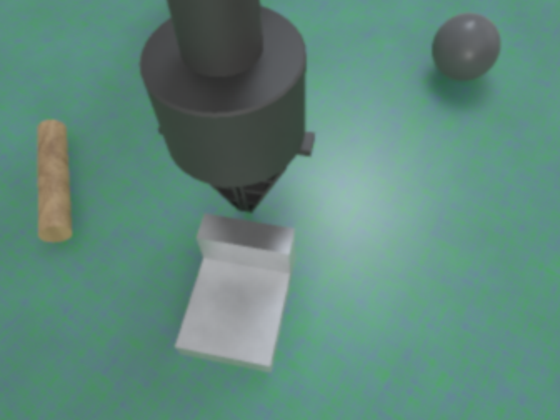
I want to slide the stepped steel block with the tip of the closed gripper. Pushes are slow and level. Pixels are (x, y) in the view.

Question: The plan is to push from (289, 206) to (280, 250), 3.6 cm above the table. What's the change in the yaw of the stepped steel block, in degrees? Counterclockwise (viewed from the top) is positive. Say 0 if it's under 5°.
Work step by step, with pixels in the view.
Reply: In the view, it goes mostly down.
The center of mass is at (242, 282). Projected to the push's height, it's at (238, 269).
The push's line passes right of the center of mass.
Pushing down, right of the center of mass, turns it clockwise.
Answer: -15
